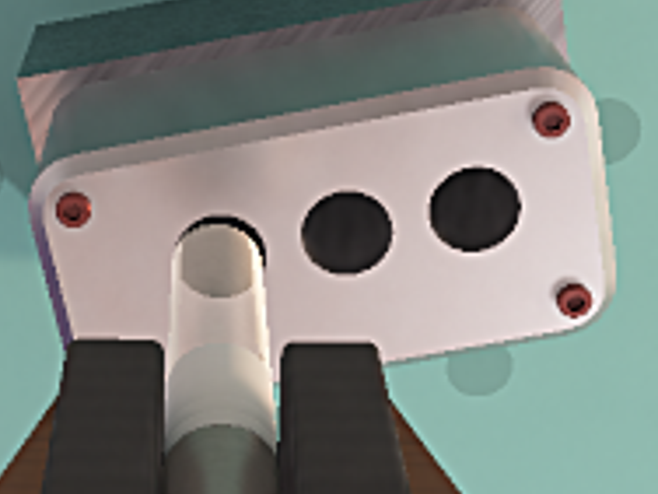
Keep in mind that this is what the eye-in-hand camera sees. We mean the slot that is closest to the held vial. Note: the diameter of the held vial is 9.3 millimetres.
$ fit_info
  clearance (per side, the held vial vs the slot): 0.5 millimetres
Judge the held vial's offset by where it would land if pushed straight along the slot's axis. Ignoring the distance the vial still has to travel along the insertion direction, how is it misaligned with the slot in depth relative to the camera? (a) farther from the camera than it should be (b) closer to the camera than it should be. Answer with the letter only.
b
